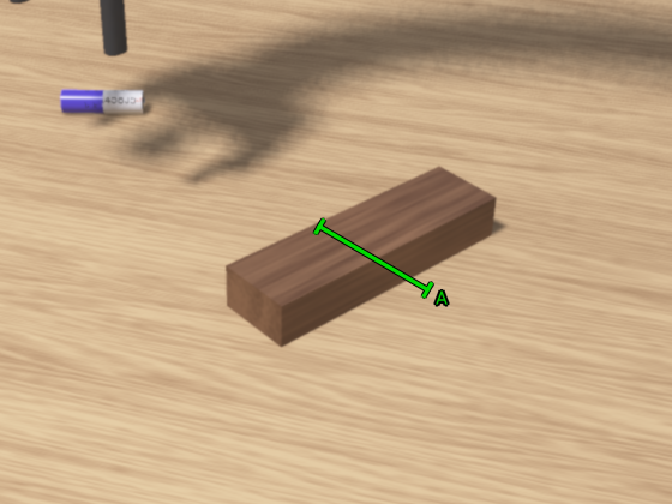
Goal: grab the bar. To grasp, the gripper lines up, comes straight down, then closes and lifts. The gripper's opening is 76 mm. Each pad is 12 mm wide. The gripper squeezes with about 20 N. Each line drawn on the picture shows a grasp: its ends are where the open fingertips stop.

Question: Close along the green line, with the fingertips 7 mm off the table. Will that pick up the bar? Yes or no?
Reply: Yes
